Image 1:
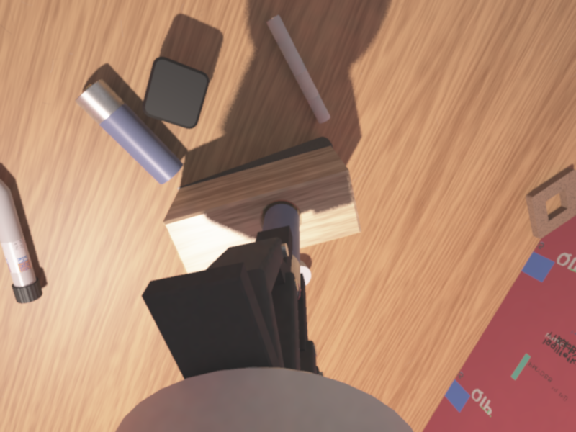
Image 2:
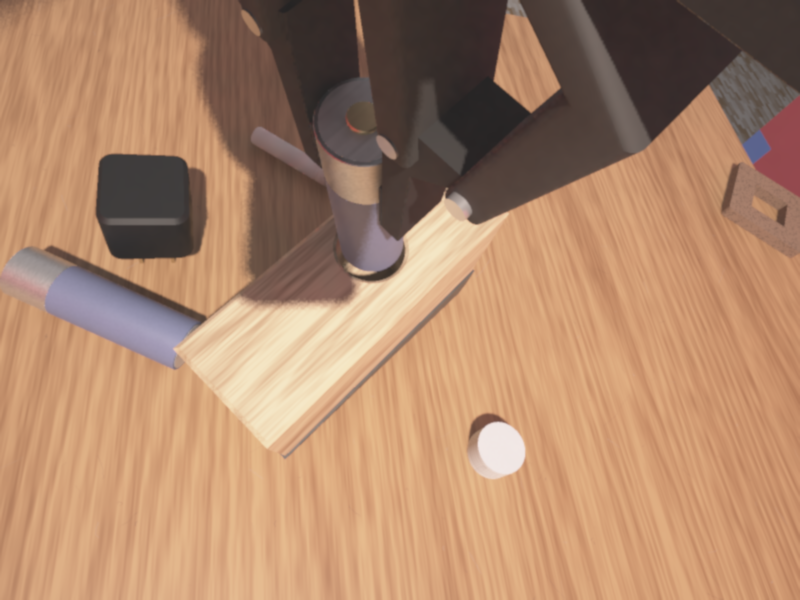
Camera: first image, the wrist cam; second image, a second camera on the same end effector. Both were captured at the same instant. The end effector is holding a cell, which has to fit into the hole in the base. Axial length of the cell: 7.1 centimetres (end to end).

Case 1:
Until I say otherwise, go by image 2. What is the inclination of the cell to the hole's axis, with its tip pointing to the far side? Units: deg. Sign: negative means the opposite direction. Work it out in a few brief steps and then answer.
If it were straight, the cell would be seen about 25° from end-on
It's seen about 21° from end-on
Its tail end leans 25 - 21 = 4° to the near side, so its tip points to the far side
So: 4

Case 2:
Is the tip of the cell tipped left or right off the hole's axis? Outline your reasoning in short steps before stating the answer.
Tip at (371, 242)
50 mm back along its center line: (367, 168)
If it were straight, that would be at (384, 156)
The difference has a component of 15.2 px left
At about 4.12 px/mm, that's 15.2 / 4.12 = 3.7 mm
Its tail end leans asin(3.7 / 50) = 4° that way, so its tip points right
So: Right

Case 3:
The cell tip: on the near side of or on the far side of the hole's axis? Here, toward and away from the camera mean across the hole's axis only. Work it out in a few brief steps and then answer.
Image 2: tip at (371, 242), hole at (371, 247)
Image 1: tip at (282, 219), hole at (280, 219)
Let g be the gap along the axis, d the offset away from image 2's camera, and s the offset to the right in image 2
s ≈ -0.1 mm
In image 2 it looks 1.9 mm out along the axis: 0.41 g + 0.91 d = 1.9
In image 1 it looks 0.3 mm out along the axis: 0.43 g - 0.63 d + 0.64 s = 0.3
Solving: g = 2.4 mm, d = 1.0 mm
So: Far side

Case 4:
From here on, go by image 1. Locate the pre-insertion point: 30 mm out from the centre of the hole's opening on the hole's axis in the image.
(284, 243)

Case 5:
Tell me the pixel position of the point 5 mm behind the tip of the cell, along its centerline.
(281, 223)

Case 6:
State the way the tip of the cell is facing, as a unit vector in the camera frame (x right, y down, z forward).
[0.02, -0.44, 0.90]

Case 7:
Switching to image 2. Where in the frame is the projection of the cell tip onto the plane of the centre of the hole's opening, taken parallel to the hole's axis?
(371, 245)

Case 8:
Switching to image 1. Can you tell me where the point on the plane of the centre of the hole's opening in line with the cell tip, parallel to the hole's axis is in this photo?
(281, 218)

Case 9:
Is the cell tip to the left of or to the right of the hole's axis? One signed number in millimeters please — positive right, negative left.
0.6

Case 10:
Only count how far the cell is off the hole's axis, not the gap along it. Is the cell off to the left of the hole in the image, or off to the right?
It's off to the right.
